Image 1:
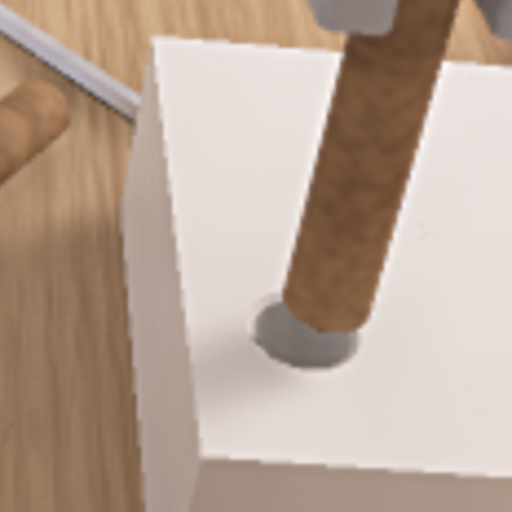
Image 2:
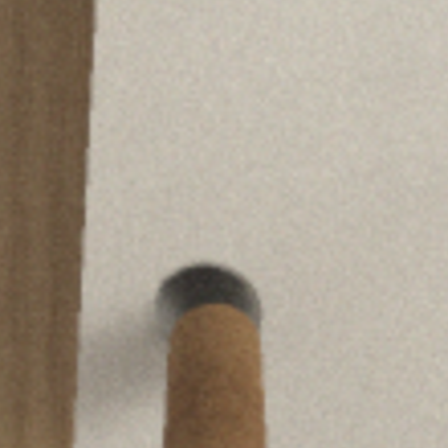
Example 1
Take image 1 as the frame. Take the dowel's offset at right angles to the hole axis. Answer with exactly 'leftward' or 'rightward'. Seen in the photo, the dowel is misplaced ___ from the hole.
rightward
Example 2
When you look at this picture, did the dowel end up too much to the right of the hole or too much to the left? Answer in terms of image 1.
right
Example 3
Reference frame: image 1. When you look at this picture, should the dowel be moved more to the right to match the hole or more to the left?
left
